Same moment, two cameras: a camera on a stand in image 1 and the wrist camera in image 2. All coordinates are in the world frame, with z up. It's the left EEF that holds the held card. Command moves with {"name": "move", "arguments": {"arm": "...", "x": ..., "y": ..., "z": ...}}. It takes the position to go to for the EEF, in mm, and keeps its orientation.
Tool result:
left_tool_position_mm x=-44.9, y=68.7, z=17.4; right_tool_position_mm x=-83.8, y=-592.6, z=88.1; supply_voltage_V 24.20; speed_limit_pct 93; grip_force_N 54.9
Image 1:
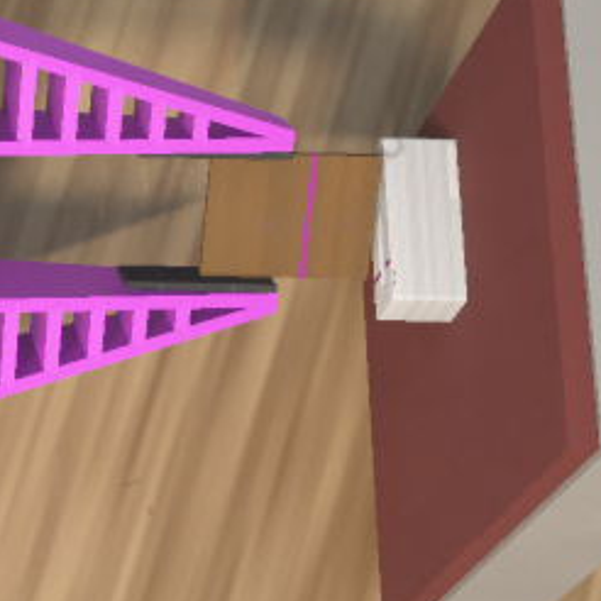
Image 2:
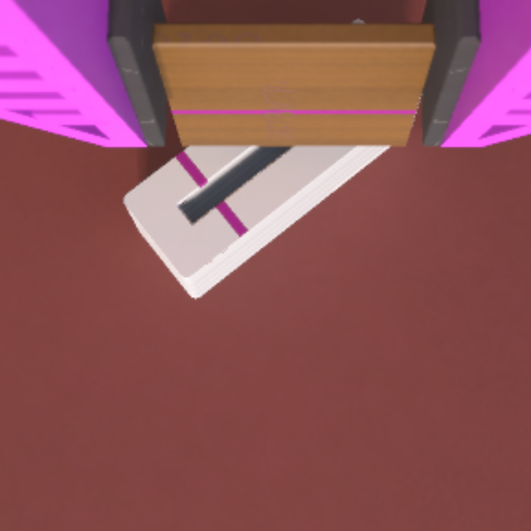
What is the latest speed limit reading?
93%
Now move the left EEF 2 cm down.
{"name": "move", "arguments": {"arm": "left", "x": -44.9, "y": 68.7, "z": -2.6}}
